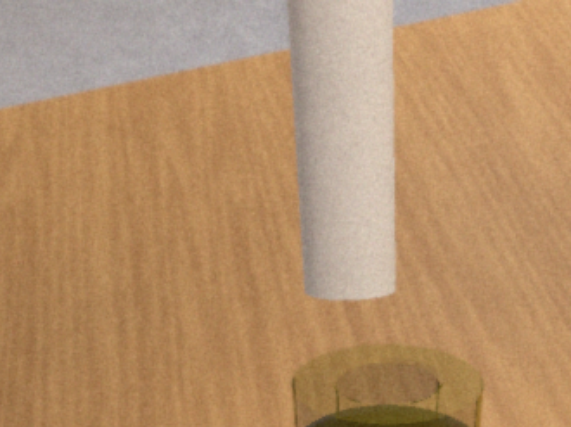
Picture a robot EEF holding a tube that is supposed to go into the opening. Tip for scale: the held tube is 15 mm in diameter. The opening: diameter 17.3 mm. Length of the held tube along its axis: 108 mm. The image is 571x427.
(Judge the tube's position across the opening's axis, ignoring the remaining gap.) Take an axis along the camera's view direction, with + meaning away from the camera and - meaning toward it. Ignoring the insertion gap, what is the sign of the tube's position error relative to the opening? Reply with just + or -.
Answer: +

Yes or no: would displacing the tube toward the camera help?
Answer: Yes

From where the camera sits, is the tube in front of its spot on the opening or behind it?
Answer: behind

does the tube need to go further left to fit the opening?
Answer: no

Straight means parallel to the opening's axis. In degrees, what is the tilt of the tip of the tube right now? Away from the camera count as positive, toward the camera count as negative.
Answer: -6°

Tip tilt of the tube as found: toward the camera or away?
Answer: As found, the tip is tilted 6° toward the camera.
